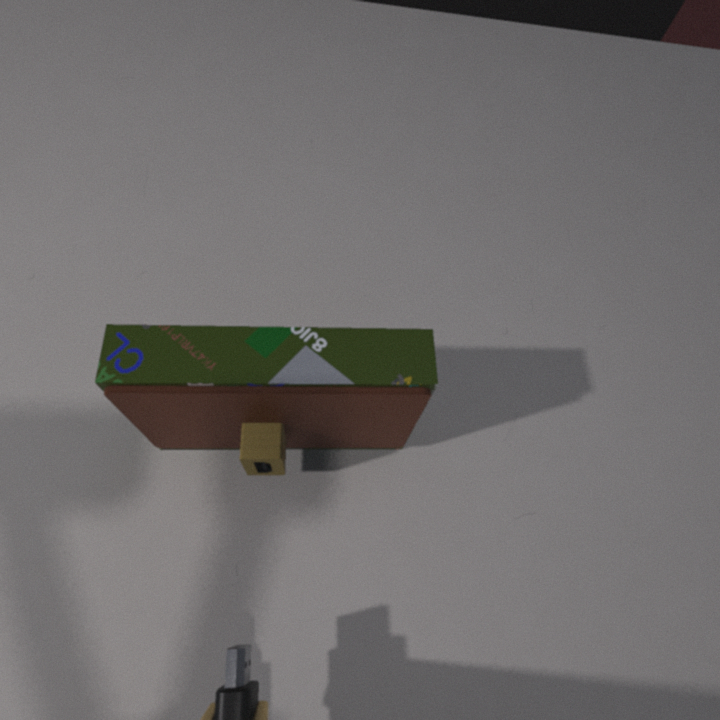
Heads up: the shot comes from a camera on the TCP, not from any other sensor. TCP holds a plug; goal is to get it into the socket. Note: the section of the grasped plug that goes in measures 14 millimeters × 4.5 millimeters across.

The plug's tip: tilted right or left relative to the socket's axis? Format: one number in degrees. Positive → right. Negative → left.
-1

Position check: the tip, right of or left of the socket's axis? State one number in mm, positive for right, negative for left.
-3.9

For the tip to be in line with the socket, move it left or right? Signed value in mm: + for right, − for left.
+3.9

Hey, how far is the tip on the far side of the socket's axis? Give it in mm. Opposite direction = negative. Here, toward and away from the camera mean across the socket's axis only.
-6.6

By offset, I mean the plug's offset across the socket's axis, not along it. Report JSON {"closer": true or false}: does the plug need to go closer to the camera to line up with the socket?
{"closer": false}
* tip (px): (240, 645)
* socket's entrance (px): (263, 467)
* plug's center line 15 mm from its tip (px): (237, 711)
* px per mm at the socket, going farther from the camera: 0.7
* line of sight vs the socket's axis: 77°
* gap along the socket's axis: 50.1 mm
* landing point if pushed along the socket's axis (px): (251, 462)
